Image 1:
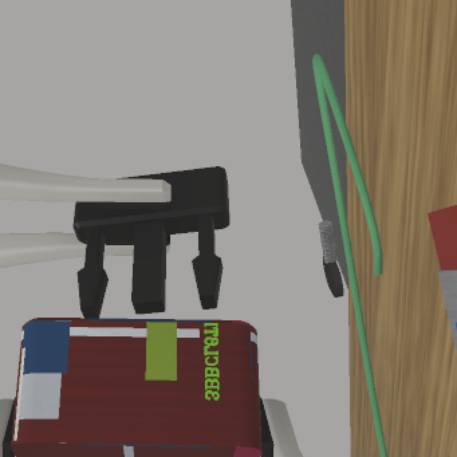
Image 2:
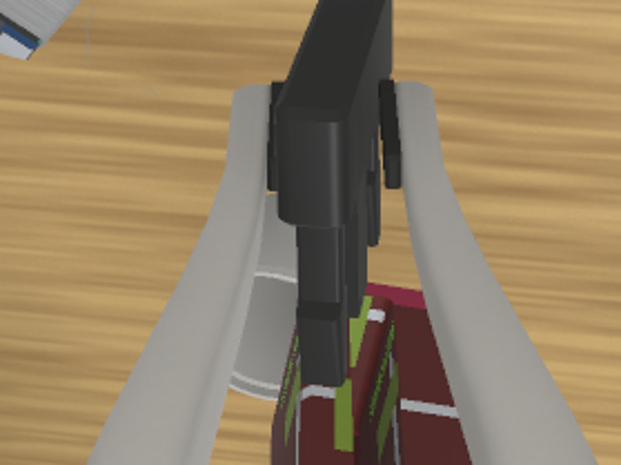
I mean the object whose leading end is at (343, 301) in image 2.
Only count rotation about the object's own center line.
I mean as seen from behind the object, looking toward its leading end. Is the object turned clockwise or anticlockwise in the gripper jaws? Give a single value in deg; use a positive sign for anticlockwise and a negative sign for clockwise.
-11

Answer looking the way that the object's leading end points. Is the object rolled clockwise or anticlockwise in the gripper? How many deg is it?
Clockwise, 11°

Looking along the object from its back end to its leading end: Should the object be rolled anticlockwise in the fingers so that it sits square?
Yes
